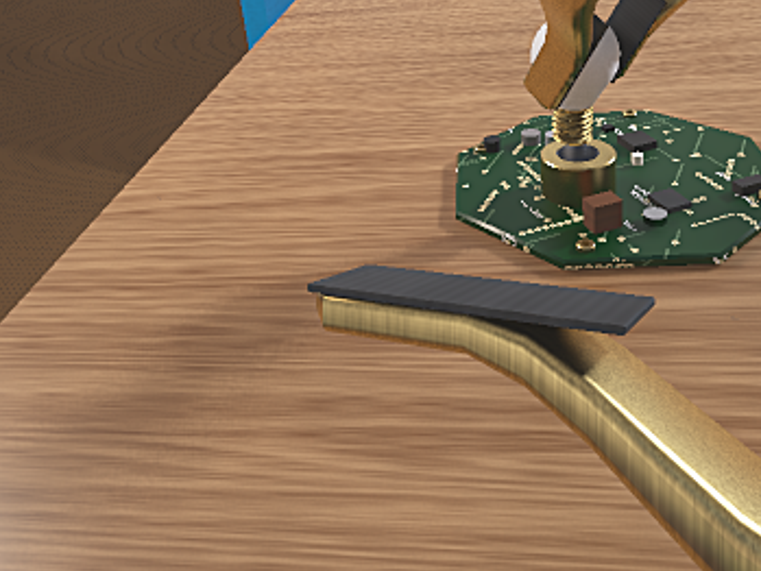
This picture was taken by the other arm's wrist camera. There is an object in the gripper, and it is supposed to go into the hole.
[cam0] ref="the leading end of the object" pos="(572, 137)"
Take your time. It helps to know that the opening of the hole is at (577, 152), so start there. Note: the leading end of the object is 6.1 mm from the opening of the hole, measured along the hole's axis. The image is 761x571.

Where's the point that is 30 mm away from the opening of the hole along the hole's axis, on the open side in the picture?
(575, 61)
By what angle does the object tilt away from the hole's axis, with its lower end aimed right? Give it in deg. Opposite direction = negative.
-3
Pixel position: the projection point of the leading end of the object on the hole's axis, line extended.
(577, 134)
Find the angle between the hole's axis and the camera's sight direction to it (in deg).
64
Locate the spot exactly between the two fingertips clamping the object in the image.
(572, 82)
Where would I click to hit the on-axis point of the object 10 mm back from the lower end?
(573, 107)
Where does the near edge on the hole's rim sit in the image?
(578, 162)
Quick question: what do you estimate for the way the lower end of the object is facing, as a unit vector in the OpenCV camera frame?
[0.07, 0.91, 0.42]
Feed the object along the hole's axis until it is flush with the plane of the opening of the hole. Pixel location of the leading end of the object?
(572, 155)
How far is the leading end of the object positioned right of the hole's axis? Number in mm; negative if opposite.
-2
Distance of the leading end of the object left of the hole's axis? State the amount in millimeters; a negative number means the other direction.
+2
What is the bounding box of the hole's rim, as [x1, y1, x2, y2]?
[556, 143, 599, 162]
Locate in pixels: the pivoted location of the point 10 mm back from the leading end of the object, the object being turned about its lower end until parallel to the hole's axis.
(571, 107)
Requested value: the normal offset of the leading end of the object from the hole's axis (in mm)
3
